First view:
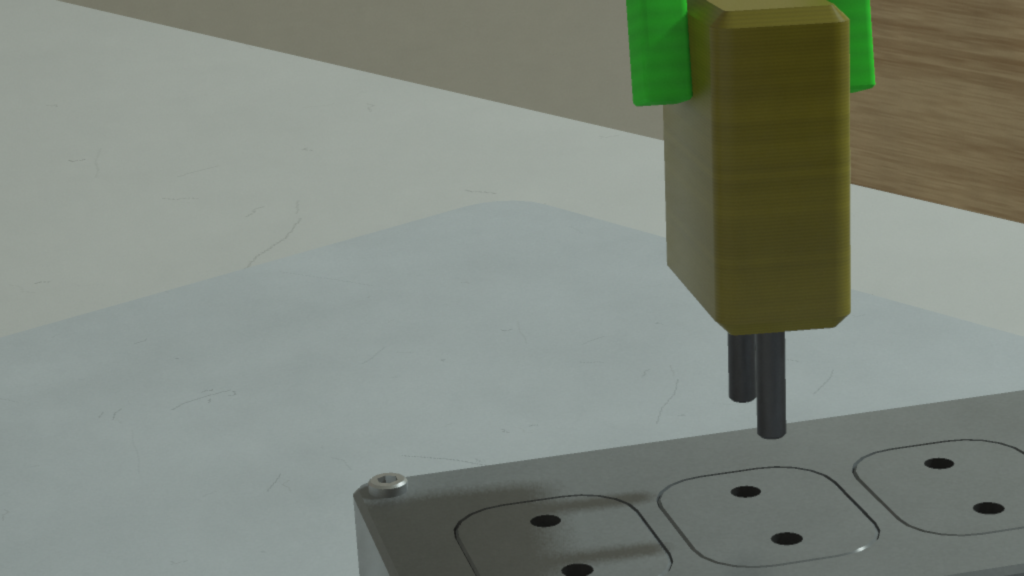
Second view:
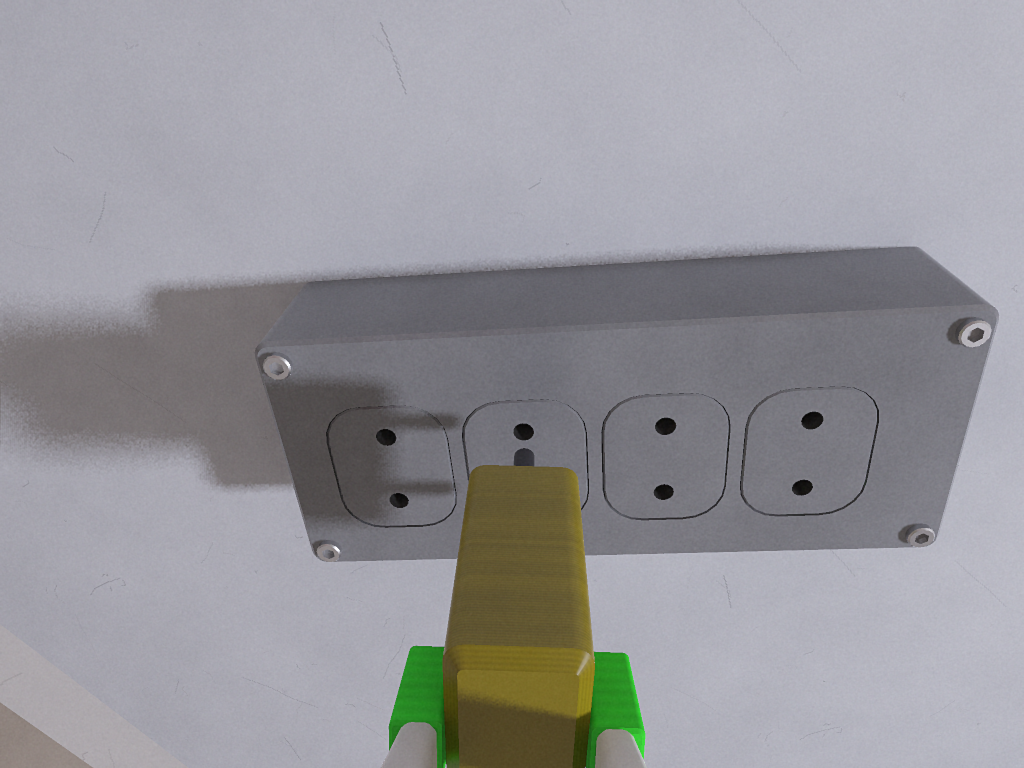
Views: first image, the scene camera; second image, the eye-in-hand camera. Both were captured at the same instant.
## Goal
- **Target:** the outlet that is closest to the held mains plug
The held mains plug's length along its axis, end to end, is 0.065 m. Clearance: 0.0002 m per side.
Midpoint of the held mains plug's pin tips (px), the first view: (756, 417)
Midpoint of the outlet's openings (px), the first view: (765, 514)
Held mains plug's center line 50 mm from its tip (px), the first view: (751, 93)
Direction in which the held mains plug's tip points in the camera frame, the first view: [0.04, 0.97, 0.25]
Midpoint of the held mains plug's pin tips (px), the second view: (523, 492)
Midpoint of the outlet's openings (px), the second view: (526, 465)
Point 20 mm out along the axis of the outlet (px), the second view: (523, 521)
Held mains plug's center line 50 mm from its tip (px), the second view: (518, 677)
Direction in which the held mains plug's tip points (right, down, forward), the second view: [0.03, -0.45, 0.89]
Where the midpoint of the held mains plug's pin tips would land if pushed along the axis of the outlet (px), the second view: (525, 453)
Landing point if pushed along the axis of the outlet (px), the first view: (758, 506)

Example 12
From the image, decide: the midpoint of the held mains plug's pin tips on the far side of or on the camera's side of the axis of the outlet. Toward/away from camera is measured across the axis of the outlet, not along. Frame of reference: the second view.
Camera's side

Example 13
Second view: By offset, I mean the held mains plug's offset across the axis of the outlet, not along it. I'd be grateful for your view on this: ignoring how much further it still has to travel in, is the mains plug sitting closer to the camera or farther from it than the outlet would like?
closer

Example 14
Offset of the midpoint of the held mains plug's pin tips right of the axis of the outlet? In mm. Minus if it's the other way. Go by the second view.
-0.4

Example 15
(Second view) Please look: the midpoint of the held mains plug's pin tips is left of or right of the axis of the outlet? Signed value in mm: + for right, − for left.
-0.4

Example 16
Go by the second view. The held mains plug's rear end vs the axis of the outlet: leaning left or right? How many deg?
Right, 1.2 deg

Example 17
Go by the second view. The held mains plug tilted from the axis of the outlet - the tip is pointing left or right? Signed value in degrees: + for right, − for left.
-1.2

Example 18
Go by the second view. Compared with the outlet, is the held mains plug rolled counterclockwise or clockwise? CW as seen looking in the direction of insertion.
Clockwise

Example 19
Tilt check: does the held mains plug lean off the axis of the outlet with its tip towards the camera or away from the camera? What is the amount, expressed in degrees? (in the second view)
Away, 3.7 deg

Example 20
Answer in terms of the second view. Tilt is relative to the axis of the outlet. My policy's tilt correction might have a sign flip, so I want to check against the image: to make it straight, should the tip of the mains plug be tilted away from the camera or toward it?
The tip should be tilted toward the camera.

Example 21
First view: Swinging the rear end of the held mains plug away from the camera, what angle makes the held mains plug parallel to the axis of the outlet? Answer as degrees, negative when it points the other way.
-3.8

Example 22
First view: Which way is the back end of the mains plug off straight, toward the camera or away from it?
Away from the camera, by 3.8°.

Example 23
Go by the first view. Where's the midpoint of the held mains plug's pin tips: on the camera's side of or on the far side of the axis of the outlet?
Far side

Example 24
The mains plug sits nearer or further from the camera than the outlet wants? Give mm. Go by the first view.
Further, 3.3 mm.
